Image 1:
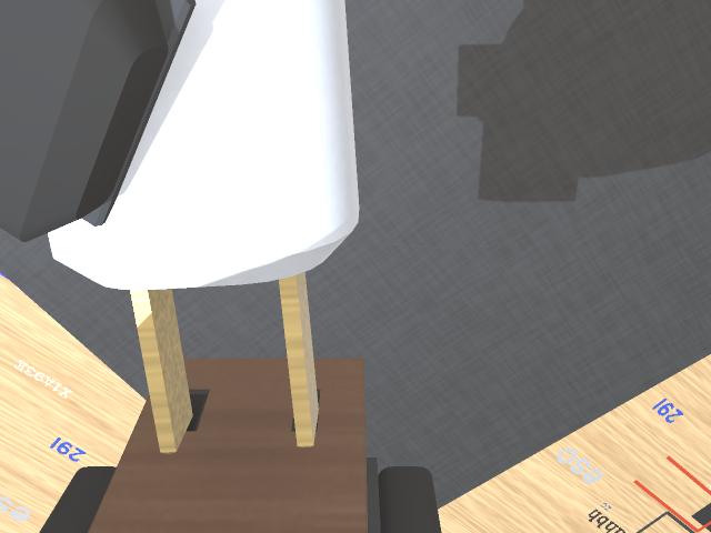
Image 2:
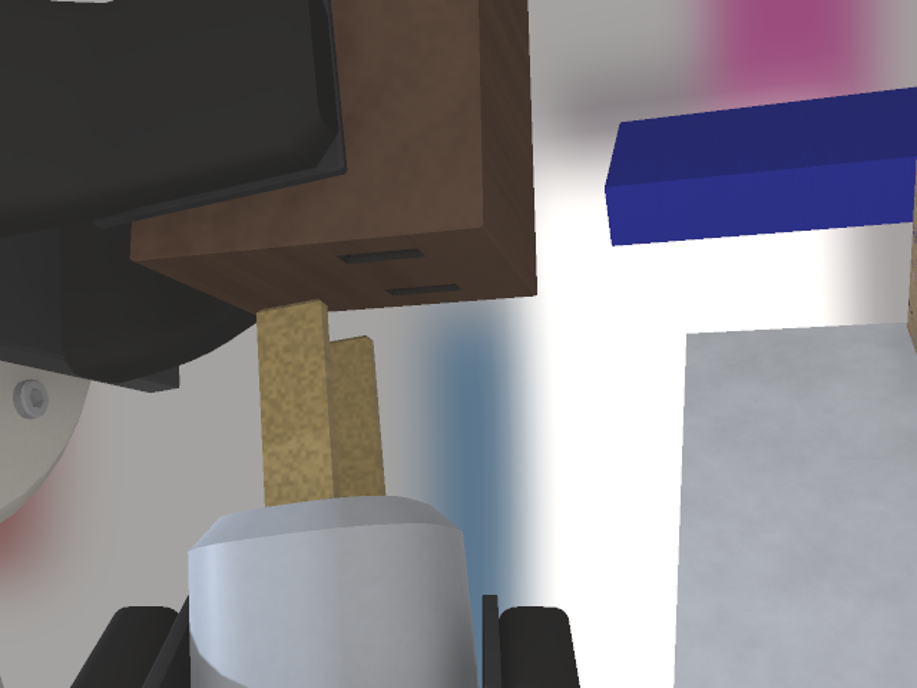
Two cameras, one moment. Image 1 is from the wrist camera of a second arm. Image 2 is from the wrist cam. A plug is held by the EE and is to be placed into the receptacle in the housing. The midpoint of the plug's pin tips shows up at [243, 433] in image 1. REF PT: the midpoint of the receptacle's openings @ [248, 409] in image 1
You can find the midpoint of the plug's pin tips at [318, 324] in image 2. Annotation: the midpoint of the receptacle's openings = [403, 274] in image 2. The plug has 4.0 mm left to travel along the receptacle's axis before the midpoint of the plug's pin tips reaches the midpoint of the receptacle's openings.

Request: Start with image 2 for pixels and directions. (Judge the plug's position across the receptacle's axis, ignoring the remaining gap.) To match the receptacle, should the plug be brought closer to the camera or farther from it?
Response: Closer

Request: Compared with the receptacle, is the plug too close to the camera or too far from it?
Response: Too far

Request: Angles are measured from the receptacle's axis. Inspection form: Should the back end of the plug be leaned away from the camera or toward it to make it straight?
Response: The back end should be leaned 6° away from the camera.

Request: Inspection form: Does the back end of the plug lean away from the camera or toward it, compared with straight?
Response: The back end leans 6° toward the camera.

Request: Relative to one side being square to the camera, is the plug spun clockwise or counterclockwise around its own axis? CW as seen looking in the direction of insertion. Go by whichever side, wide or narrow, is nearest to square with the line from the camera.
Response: Counterclockwise

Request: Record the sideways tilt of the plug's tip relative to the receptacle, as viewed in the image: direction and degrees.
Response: Left, 5°

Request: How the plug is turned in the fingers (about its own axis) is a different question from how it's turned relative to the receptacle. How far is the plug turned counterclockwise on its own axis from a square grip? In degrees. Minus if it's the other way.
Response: 13

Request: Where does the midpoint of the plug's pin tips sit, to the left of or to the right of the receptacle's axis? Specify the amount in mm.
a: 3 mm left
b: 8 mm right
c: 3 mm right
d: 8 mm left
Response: d

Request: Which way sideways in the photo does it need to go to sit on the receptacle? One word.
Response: right
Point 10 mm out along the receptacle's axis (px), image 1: [242, 331]
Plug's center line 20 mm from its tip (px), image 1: [215, 234]
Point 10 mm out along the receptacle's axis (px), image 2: [404, 378]
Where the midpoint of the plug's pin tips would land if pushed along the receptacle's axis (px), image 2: [319, 284]
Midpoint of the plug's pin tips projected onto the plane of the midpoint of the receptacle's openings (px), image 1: [245, 466]

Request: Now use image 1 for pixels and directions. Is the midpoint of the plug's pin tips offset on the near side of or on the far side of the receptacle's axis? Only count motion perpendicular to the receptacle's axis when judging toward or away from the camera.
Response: Near side

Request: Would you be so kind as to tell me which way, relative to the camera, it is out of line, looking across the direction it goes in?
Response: Toward the camera
